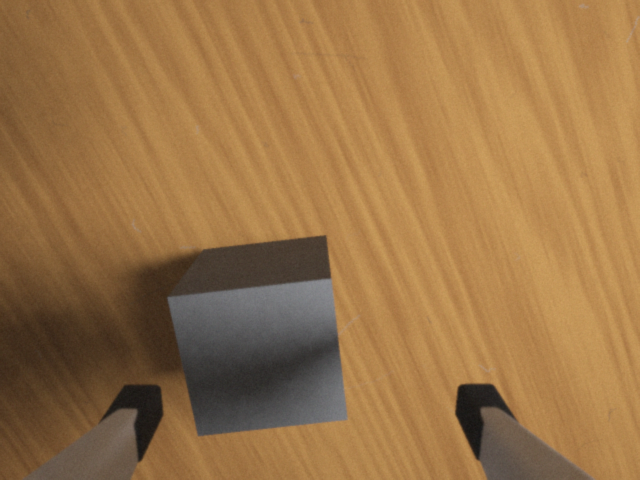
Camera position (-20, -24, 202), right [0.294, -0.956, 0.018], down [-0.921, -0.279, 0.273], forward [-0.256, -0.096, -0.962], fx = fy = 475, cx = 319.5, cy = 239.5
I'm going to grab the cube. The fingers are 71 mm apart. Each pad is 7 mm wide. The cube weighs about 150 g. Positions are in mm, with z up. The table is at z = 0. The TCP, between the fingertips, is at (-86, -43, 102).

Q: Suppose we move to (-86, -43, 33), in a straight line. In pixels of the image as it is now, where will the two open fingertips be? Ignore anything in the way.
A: (217, 291) and (402, 292)

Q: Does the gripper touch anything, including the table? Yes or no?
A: Yes

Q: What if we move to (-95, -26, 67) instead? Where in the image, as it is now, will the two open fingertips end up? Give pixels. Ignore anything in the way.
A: (137, 343) and (362, 343)

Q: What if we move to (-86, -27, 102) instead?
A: (96, 383) and (393, 383)

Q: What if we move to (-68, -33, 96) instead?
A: (142, 314) and (434, 314)

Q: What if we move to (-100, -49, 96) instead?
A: (177, 436) and (446, 435)

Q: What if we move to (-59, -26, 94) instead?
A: (122, 269) and (417, 270)

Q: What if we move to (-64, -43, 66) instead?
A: (214, 269) and (446, 269)

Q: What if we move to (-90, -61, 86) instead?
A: (237, 394) and (489, 393)

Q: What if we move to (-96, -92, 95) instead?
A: (340, 460) and (600, 458)
